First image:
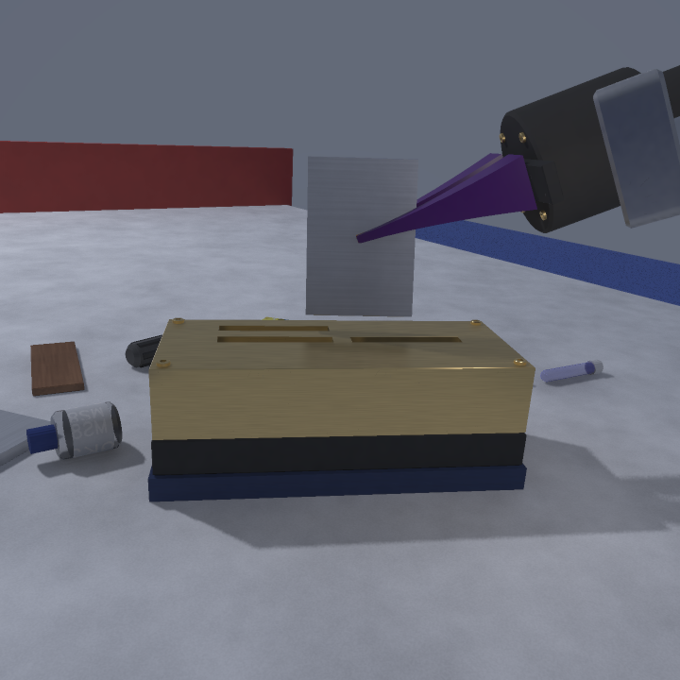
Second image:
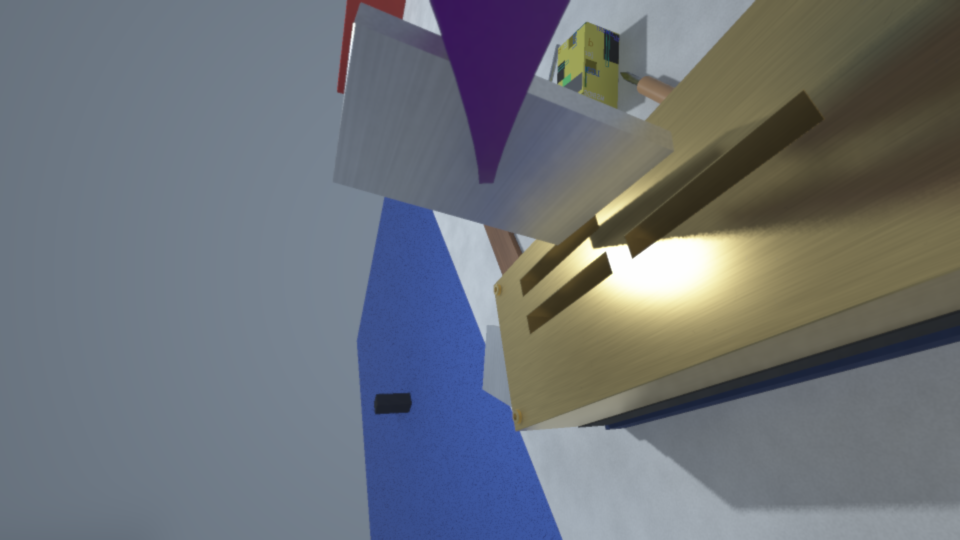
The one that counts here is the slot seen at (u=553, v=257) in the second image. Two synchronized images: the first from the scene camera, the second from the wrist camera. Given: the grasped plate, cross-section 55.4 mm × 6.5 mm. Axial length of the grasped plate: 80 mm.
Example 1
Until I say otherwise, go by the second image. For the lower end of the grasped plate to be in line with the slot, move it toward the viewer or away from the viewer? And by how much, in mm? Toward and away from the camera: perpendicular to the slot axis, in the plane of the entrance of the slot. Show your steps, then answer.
The second image: leading end at (605, 198), slot at (553, 257)
The first image: leading end at (358, 315), slot at (274, 328)
Let g be the gap along the axis, d the offset away from the second image's camera, and s the offset downward in the second image
s ≈ -23.2 mm
In the second image it looks -13.7 mm out along the axis: 0.84 g + 0.54 d + 0.04 s = -13.7
In the first image it looks 43.7 mm across the axis (right is positive): -0.82 d - 0.58 s = 43.7
Solving: g = 8.5 mm, d = -36.9 mm
Final answer: Away, 36.9 mm

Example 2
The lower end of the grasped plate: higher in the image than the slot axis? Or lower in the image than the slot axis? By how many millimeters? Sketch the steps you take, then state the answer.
Leading end at (605, 198), slot at (553, 257)
Gap along the axis ≈ 8.7 mm
Pushed straight in, it lands at (627, 202)
Its miss has a component of 64.2 px toward the top of the picture
Scale that way ≈ 2.77 px/mm
Offset = 64.2 / 2.77 = 23.2 mm
Final answer: Higher, 23.2 mm

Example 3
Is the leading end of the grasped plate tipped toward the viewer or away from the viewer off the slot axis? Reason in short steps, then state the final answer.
If it were straight, the grasped plate would be seen about 52° from end-on
It's seen about 59° from end-on
Its back end leans 59 - 52 = 7° away from the viewer, so its leading end points toward the viewer
Final answer: Toward

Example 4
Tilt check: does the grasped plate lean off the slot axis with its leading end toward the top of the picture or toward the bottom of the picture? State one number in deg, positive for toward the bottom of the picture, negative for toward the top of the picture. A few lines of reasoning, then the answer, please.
Leading end at (605, 198)
50 mm back along its center line: (454, 147)
If it were straight, that would be at (454, 170)
The difference has a component of 25.0 px toward the top of the picture
At about 3.79 px/mm, that's 25.0 / 3.79 = 6.6 mm
Its back end leans asin(6.6 / 50) = 8° that way, so its leading end points toward the bottom of the picture
Final answer: 8

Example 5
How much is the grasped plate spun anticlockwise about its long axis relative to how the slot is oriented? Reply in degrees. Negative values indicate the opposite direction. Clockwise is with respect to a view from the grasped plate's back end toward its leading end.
-6

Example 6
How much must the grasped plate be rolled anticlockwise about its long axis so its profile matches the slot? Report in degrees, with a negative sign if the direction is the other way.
6
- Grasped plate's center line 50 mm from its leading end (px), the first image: (361, 218)
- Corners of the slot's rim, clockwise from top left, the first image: (219, 325), (327, 326), (329, 331), (218, 330)
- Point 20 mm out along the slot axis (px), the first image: (275, 291)
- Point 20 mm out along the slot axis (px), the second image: (510, 252)
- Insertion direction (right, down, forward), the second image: [0.92, 0.08, 0.39]
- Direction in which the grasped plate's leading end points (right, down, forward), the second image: [0.92, 0.23, 0.31]
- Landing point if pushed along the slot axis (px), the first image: (357, 331)
